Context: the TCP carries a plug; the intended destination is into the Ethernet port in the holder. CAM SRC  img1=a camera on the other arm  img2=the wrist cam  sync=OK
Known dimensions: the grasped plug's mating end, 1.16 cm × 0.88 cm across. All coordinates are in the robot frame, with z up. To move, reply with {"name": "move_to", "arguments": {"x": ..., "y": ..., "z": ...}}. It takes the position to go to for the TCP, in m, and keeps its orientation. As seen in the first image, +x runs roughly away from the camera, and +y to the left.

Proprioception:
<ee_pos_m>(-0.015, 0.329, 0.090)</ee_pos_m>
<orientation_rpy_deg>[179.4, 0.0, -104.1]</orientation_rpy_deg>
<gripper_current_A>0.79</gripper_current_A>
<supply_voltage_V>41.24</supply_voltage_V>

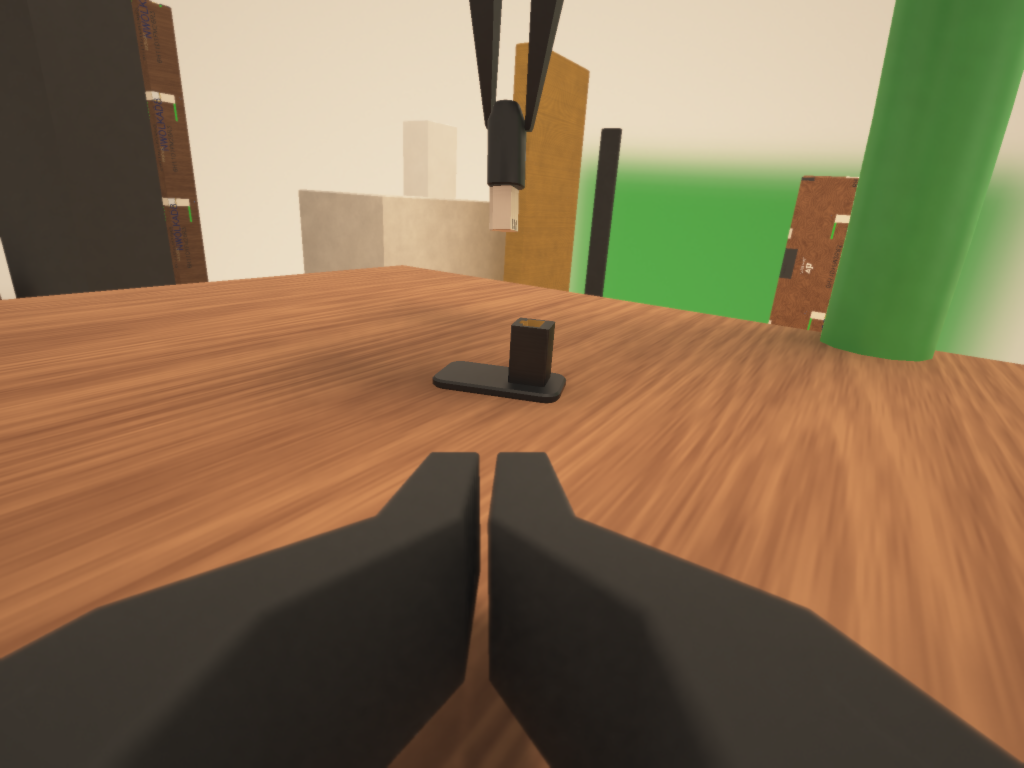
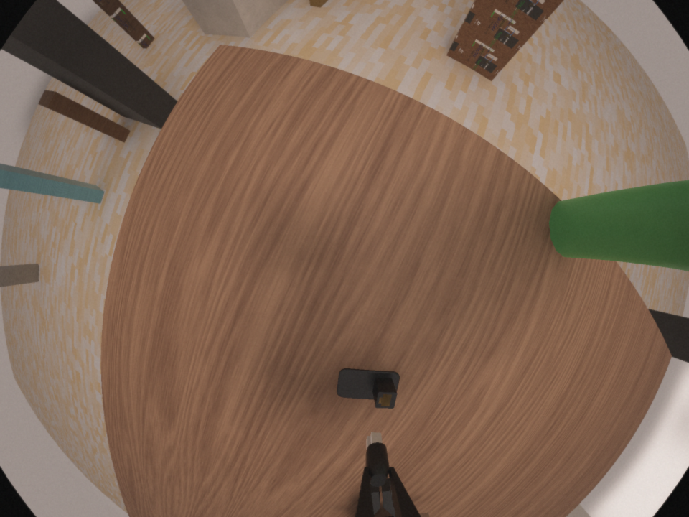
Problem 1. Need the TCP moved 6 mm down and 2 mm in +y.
{"name": "move_to", "arguments": {"x": -0.015, "y": 0.331, "z": 0.084}}
